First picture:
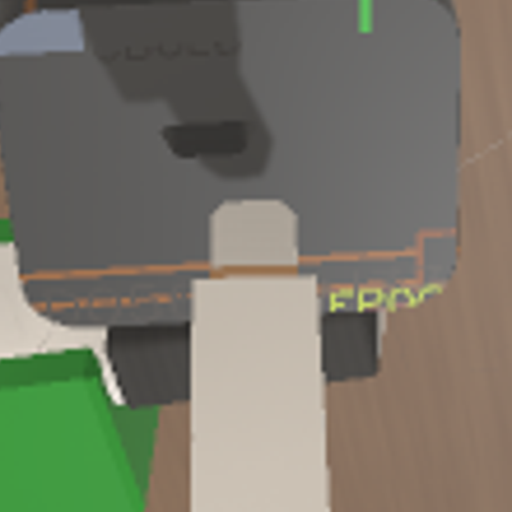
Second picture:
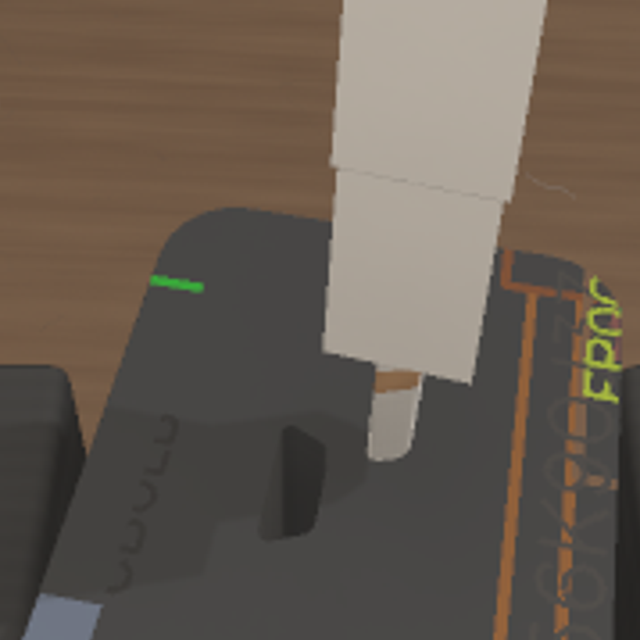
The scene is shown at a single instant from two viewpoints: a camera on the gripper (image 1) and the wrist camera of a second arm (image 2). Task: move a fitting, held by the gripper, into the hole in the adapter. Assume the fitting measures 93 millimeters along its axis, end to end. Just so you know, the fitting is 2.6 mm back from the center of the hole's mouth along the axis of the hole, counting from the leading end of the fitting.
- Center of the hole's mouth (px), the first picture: [209, 139]
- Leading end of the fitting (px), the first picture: [252, 208]
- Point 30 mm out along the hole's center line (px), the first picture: [218, 365]
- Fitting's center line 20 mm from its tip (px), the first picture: [256, 364]
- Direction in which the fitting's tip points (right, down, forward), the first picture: [-0.03, -0.64, 0.77]
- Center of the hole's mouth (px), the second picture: [295, 484]
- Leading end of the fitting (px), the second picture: [394, 429]
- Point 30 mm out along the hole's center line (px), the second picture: [296, 165]
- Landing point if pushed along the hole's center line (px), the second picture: [392, 453]
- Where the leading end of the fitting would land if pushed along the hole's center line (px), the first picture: [251, 191]
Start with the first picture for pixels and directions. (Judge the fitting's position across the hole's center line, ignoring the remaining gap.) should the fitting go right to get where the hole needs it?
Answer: no
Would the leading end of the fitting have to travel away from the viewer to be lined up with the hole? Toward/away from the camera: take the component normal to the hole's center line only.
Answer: No
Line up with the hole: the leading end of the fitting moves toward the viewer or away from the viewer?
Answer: Toward
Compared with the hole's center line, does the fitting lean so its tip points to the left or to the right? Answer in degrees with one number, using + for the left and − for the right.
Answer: -1.5
